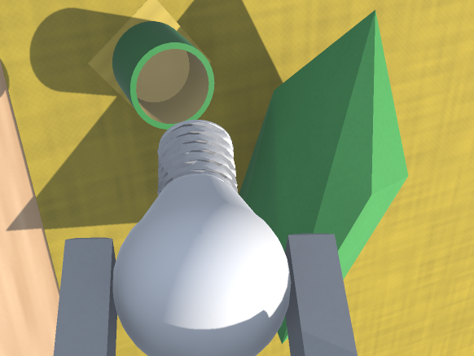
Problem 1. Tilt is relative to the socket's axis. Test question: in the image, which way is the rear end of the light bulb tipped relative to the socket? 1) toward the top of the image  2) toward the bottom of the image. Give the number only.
2
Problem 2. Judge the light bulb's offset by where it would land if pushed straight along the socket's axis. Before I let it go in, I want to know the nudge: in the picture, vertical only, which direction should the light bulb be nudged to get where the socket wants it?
Up
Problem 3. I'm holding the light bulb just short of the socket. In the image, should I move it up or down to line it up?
up
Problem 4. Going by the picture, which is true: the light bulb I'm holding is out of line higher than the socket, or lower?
lower
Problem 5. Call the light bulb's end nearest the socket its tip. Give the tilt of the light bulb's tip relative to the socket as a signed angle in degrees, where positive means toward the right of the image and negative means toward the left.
+14°
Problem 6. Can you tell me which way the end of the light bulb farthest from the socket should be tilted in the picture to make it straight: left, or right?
Right
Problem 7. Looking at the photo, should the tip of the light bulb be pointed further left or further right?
It should be pointed further left.
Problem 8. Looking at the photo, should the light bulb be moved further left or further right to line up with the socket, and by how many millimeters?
Further right, 0.8 mm
